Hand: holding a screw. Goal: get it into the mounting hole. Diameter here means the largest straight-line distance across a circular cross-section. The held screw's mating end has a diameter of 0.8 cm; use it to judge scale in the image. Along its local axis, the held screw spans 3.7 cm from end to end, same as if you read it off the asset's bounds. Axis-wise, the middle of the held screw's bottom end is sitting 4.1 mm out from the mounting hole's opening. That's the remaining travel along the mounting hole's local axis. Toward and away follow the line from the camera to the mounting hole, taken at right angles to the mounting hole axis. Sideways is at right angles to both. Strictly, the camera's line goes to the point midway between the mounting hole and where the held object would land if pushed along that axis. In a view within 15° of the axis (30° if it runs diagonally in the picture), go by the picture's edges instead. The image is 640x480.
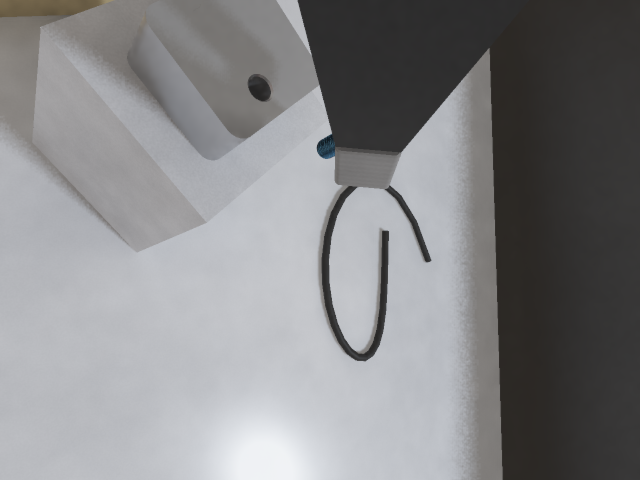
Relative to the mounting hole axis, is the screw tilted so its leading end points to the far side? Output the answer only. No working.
yes

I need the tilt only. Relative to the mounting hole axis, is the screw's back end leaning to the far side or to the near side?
near side

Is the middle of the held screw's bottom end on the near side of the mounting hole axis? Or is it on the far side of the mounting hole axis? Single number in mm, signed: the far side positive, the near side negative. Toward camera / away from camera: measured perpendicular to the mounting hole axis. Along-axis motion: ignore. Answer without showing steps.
+7.5

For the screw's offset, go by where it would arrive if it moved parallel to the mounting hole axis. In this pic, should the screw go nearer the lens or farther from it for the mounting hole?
Nearer
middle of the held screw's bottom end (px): (325, 149)
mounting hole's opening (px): (260, 88)
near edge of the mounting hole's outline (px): (252, 92)
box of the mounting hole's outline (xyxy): [249, 75, 271, 100]
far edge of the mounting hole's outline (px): (269, 83)
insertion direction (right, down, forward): [-0.61, 0.13, 0.78]
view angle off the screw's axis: 26°
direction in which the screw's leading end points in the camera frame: [-0.39, 0.00, 0.92]
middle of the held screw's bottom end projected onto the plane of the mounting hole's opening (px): (319, 152)
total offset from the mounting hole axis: 31.9 mm
